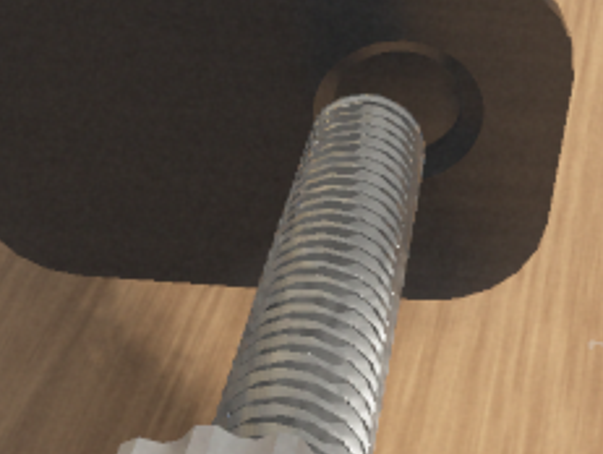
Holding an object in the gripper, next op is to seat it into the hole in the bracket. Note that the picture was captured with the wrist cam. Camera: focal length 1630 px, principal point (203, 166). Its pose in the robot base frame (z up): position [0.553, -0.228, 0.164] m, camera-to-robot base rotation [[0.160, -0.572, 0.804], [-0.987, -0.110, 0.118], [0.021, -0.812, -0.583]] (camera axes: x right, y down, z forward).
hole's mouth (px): (398, 113)
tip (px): (367, 145)
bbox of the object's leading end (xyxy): [310, 92, 424, 196]
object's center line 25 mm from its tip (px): (335, 268)
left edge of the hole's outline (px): (332, 114)
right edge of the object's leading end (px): (425, 147)
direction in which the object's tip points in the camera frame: [0.20, -0.44, 0.88]
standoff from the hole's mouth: 4.5 mm
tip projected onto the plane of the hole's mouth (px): (367, 120)

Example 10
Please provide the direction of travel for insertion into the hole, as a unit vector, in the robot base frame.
[1.00, 0.07, 0.00]

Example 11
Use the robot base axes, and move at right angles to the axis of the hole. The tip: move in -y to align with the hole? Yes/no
yes

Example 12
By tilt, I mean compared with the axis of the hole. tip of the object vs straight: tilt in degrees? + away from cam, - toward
+9°

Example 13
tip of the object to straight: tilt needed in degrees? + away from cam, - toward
-9°

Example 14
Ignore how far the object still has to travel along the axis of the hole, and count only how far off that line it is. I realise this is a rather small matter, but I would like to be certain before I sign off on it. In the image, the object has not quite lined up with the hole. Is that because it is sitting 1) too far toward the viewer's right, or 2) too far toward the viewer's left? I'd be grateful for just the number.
2

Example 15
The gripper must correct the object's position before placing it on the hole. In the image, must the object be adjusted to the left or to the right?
To the right

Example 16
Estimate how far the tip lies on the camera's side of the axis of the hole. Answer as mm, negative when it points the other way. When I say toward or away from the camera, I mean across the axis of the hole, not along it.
-0.8

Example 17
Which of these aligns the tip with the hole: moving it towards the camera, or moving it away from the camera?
towards

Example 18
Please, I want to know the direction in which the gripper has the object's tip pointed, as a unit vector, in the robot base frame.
[0.99, -0.04, -0.15]
